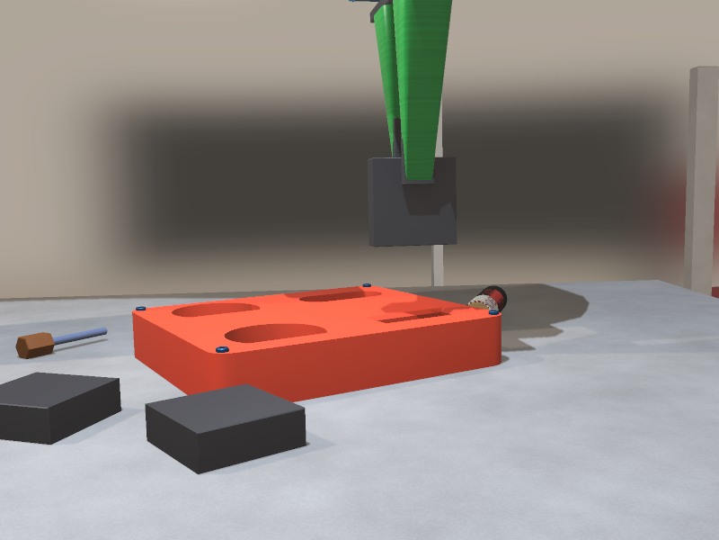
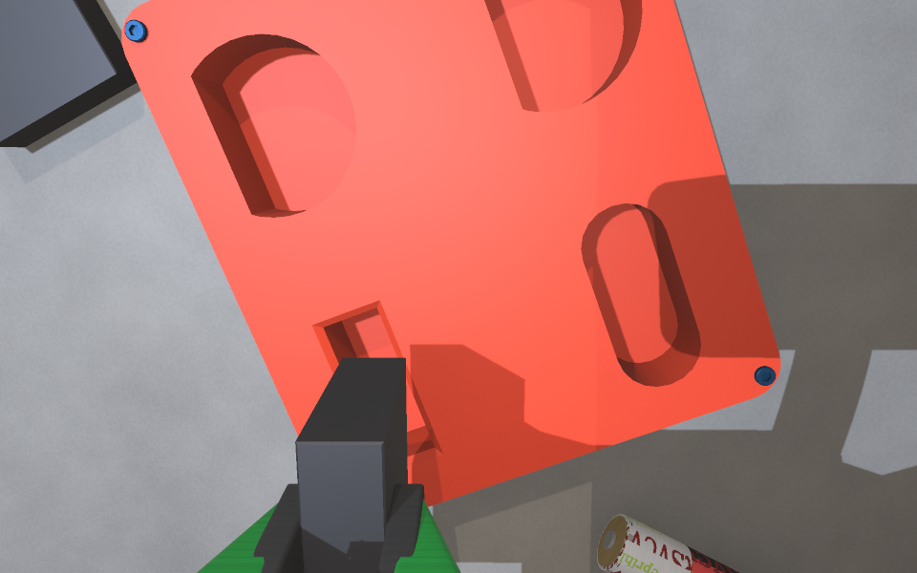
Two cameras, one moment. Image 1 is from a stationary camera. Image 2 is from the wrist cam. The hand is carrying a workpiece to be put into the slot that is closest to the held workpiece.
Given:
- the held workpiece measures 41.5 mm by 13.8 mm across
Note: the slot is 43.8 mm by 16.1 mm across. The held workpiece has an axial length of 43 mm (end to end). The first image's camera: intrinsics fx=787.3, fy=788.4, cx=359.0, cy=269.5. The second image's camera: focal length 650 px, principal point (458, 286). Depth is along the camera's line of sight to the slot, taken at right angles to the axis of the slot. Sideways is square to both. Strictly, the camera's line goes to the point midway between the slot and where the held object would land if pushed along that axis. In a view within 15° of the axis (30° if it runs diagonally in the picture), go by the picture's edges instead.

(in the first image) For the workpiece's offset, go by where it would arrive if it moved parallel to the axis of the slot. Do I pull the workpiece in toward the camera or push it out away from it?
Pull it in toward the camera, 4.6 mm.
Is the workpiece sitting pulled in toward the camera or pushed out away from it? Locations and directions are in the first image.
Pushed out away from the camera, 4.6 mm.
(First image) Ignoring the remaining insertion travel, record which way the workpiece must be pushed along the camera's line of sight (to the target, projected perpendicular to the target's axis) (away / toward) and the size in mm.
Toward, 4.6 mm
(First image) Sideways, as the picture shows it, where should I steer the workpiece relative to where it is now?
Further right
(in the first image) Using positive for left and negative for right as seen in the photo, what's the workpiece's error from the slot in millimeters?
+1.2 mm
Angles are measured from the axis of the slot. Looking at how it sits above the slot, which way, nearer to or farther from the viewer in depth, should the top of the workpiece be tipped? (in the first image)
Toward the viewer
